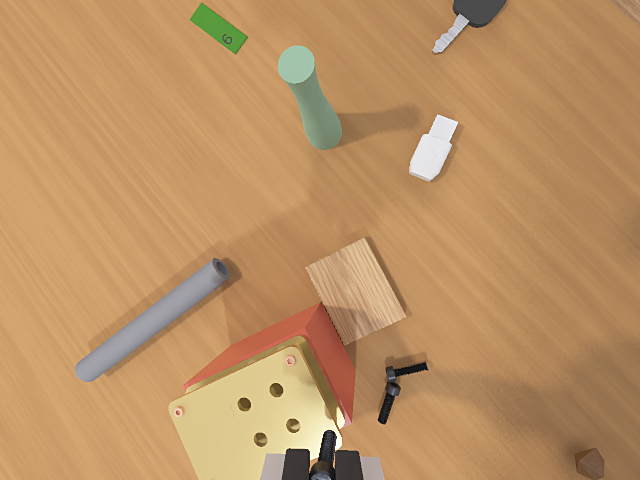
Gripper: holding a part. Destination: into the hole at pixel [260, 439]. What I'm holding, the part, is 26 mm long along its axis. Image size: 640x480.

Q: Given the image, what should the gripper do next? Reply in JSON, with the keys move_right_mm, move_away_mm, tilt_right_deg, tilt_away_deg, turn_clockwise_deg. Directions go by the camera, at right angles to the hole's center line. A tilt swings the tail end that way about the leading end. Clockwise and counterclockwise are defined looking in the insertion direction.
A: {"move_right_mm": -27.5, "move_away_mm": 19.0, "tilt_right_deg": 0, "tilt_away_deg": 0, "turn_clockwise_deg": 0}
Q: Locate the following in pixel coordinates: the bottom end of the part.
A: [329, 436]
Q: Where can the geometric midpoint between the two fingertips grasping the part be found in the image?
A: [322, 468]
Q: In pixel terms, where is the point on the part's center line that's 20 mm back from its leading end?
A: [323, 472]
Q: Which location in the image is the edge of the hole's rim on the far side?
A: [258, 446]
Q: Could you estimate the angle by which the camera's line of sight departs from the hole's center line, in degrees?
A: 37°
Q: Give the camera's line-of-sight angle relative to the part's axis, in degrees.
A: 33°
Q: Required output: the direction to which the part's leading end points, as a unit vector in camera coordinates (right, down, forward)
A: [0.16, 0.01, 0.99]
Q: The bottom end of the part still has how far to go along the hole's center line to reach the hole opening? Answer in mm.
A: 6 mm
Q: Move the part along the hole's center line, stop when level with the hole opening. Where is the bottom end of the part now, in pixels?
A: [331, 426]
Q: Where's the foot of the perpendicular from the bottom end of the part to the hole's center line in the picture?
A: [255, 449]
